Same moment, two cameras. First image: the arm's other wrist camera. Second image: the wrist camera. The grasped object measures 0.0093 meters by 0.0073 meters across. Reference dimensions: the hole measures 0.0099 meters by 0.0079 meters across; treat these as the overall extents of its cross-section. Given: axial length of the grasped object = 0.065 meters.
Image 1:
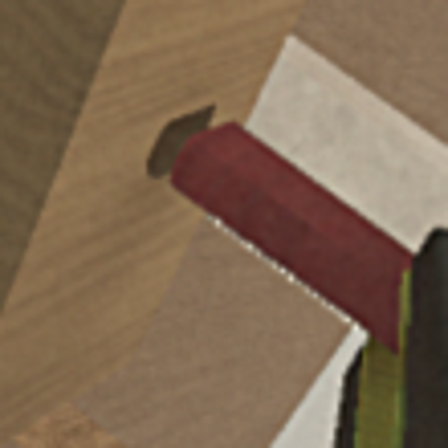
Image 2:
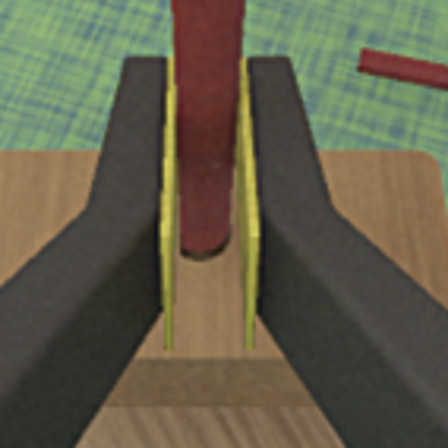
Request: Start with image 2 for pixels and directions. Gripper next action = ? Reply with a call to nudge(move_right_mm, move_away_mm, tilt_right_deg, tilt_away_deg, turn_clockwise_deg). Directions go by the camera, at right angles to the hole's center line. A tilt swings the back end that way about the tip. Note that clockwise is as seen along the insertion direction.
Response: nudge(0.0, -0.3, 0, 0, 0)
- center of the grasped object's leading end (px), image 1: (202, 149)
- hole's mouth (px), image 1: (181, 136)
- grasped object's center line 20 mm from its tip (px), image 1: (367, 272)
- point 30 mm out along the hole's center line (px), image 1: (431, 321)
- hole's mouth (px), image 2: (199, 230)
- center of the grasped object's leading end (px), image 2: (199, 222)
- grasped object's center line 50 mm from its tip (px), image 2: (199, 32)
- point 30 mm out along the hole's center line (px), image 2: (199, 136)
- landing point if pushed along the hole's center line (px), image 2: (199, 228)
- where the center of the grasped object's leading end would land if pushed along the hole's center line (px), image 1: (183, 135)
